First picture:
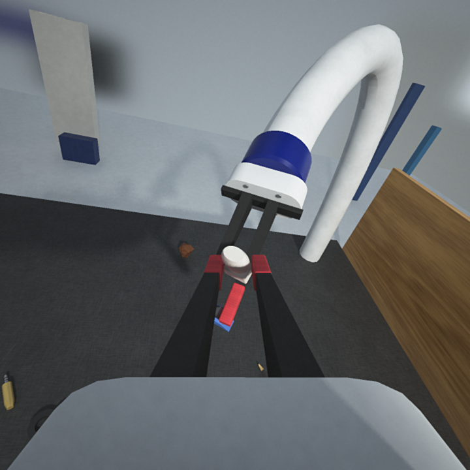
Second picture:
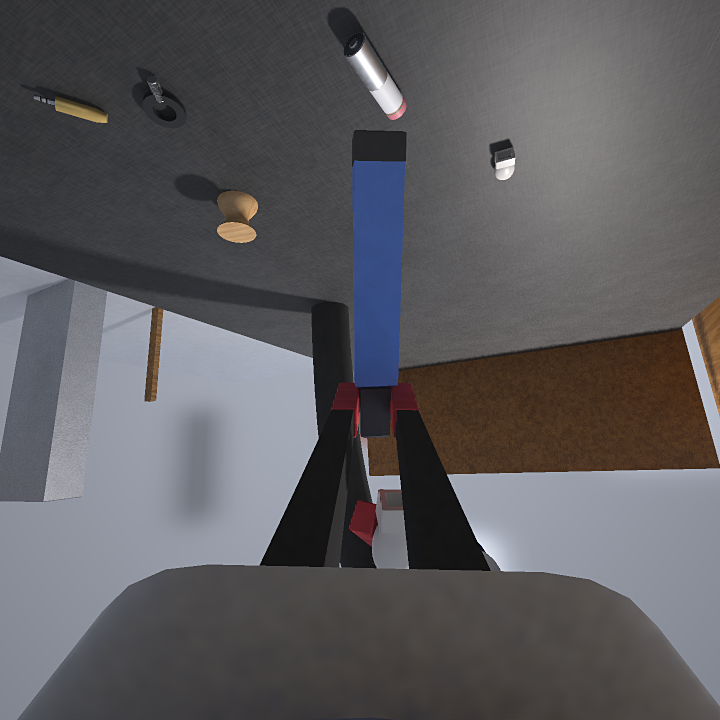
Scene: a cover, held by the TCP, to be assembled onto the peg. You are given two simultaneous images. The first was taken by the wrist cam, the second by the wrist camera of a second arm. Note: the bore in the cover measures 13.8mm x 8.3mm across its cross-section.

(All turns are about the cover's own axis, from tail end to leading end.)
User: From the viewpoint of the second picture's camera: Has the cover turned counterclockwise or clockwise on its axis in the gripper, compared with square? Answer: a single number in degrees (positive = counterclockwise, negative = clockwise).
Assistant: 30

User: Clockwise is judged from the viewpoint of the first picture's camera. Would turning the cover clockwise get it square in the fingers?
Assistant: No

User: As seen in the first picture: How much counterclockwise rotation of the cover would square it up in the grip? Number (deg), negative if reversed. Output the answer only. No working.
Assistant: 30
